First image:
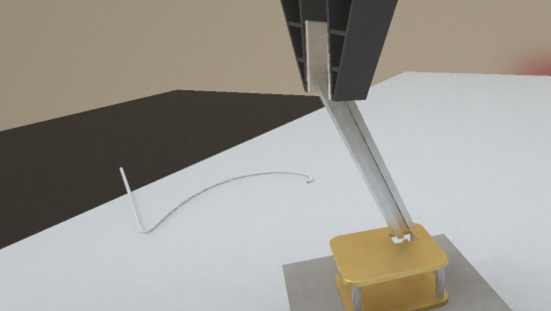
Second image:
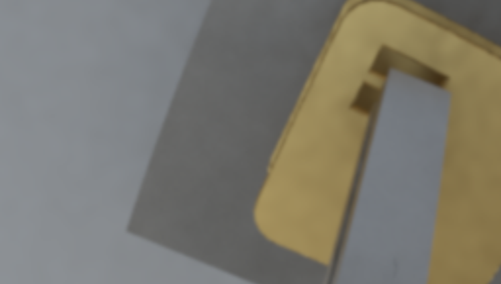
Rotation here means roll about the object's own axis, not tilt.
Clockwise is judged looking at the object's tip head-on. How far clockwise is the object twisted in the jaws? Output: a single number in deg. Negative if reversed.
-17
